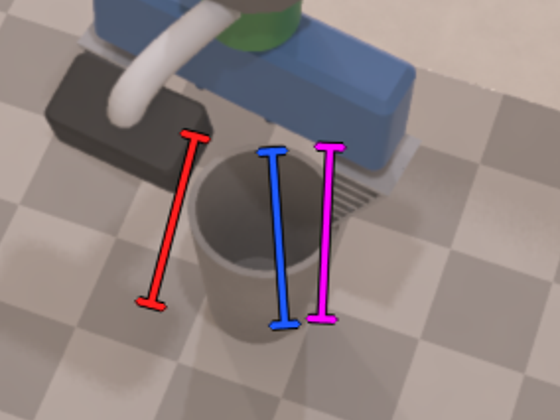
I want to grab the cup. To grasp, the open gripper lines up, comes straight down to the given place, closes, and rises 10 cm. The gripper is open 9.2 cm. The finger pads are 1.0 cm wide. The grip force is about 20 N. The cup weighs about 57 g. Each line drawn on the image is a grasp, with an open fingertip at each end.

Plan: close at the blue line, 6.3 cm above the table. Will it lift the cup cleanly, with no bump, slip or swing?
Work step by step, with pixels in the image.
Open fingertips: [272, 151] and [284, 324]
Way in: clear.
The fingers overlap it by 2.8 cm from their tips.
Width at the pads: 6.8 cm
Once gripped, the pads press on it head-on.
Weight: about 57 g
Center of mass: [260, 257], 0.8 cm horizontally from the middle of where it's gripped
The pads can hold that.
Answer: Yes
